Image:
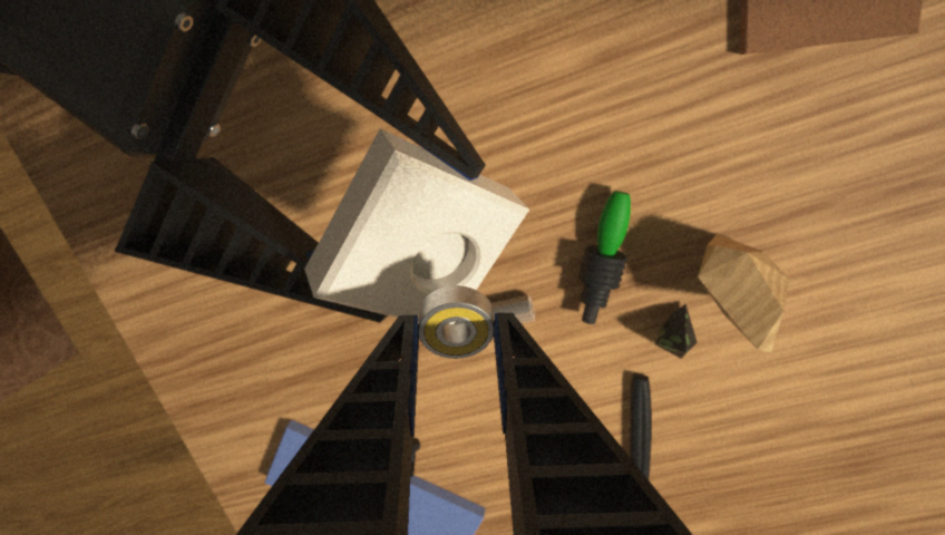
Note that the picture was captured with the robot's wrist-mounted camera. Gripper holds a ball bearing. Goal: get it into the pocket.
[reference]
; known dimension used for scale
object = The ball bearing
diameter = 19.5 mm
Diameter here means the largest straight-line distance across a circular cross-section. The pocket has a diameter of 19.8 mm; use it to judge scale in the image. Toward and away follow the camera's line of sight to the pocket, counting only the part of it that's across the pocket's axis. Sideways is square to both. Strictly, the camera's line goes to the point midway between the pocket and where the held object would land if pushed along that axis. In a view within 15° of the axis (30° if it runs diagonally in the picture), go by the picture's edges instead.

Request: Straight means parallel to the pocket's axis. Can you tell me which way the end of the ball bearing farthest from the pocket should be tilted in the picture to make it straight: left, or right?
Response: Right
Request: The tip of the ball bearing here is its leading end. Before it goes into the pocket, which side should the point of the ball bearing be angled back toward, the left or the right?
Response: It should be angled back toward the left.
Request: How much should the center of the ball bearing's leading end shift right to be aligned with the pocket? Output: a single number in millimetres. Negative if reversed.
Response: 5.0
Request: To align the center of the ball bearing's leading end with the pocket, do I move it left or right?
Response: right
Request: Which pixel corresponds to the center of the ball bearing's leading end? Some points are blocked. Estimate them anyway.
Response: [455, 314]
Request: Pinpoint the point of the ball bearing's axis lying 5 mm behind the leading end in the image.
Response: [456, 327]
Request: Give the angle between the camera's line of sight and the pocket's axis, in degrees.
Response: 41 deg
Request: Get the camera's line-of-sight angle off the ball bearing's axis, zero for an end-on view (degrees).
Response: 42 deg
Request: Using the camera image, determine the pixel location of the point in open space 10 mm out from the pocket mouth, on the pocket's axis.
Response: [459, 284]
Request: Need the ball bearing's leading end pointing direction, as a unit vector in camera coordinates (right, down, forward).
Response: [-0.04, -0.60, 0.80]
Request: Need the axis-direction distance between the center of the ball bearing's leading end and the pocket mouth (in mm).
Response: 19.9 mm
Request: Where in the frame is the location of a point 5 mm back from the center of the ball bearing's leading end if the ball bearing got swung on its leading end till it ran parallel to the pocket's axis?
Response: [463, 326]
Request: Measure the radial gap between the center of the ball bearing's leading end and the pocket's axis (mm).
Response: 5.1 mm
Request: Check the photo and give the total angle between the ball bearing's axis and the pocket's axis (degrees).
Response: 21 deg
